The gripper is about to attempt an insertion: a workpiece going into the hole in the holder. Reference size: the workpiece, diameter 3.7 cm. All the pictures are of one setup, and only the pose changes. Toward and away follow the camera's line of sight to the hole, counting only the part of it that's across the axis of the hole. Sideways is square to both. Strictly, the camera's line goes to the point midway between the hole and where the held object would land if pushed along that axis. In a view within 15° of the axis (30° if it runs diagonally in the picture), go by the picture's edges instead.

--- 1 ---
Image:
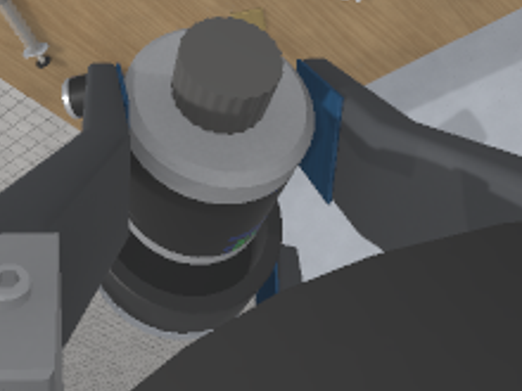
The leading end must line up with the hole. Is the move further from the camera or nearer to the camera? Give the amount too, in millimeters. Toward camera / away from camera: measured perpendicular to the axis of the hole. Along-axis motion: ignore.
0 mm
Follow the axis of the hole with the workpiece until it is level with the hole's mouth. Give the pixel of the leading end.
(182,205)

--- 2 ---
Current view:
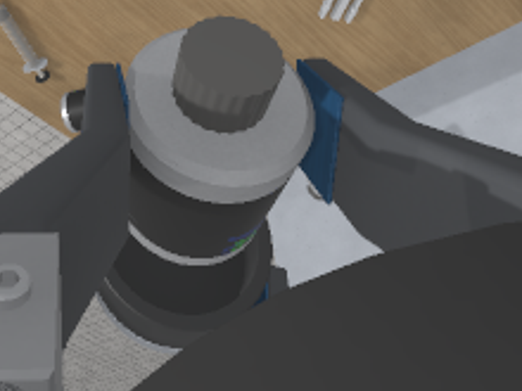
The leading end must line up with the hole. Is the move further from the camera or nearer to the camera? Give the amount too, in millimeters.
Further, 1 mm
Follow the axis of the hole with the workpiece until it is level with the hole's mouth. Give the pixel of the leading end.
(172,231)

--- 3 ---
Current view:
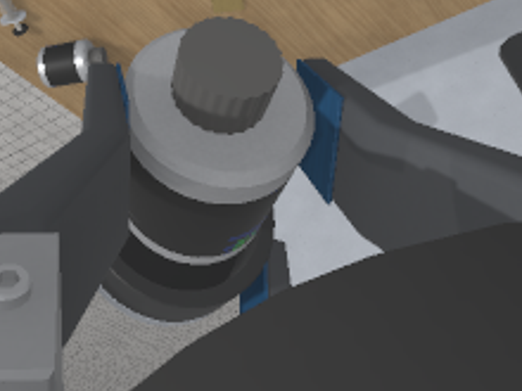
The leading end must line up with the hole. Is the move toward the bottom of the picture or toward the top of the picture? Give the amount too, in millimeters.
Up, 1 mm
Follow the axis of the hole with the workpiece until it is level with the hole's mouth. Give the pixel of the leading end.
(178,203)
